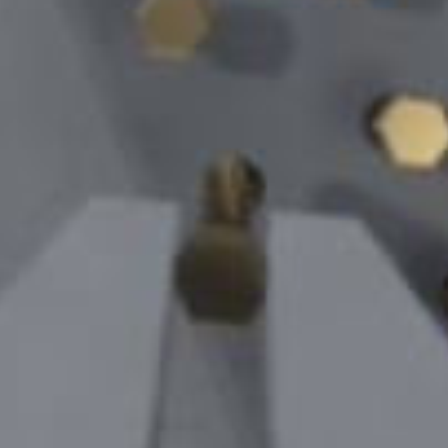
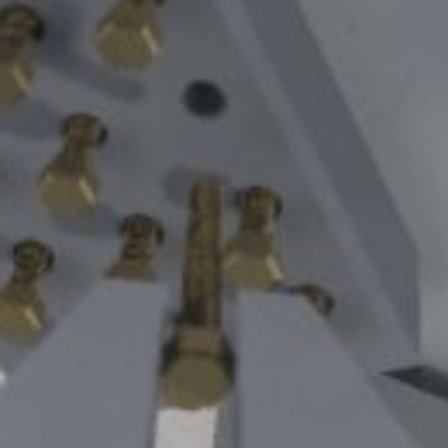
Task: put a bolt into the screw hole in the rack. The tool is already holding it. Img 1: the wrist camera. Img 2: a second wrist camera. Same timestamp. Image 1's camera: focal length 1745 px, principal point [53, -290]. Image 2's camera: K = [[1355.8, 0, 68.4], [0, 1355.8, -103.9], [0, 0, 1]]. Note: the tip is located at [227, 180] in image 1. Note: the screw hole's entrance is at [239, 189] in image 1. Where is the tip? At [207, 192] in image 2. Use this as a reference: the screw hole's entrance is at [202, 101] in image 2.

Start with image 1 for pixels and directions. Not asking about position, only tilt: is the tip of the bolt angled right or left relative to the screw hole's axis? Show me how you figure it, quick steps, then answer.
Tip at [227, 180]
30 mm back along its center line: [221, 284]
If it were straight, that would be at [255, 219]
The difference has a component of 35.1 px left
At about 14.45 px/mm, that's 35.1 / 14.45 = 2.4 mm
Its tail end leans asin(2.4 / 30) = 5° that way, so its tip points right
Answer: right

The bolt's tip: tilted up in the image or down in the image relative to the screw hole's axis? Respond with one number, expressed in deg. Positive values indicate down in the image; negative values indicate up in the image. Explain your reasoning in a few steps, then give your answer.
Tip at [227, 180]
30 mm back along its center line: [221, 284]
If it were straight, that would be at [255, 219]
The difference has a component of 66.6 px down in the image
At about 14.84 px/mm, that's 66.6 / 14.84 = 4.5 mm
Its tail end leans asin(4.5 / 30) = 9° that way, so its tip points up in the image
Answer: -9

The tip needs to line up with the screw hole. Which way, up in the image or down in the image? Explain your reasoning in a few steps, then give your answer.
Tip at [227, 180], screw hole at [239, 189]
Gap along the axis ≈ 13.5 mm
Pushed straight in, it lands at [217, 168]
Its miss has a component of 20.9 px up in the image
Scale that way ≈ 10.89 px/mm
Offset = 20.9 / 10.89 = 1.9 mm
Answer: down

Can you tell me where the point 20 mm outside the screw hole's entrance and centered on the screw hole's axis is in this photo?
[257, 211]

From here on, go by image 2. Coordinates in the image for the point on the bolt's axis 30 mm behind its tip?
[197, 381]

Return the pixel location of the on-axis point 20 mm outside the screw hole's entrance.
[180, 219]

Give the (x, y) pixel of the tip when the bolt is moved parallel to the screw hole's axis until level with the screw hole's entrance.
[219, 114]

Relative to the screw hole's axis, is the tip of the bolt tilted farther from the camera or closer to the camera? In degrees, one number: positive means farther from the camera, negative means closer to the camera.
9

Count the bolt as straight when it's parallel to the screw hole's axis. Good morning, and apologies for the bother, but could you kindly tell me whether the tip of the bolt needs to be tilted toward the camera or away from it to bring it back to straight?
Toward

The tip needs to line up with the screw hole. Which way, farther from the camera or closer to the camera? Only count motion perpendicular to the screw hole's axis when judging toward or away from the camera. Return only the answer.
closer

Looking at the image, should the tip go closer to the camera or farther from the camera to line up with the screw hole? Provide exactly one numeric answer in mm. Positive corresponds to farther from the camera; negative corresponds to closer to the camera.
-1.6
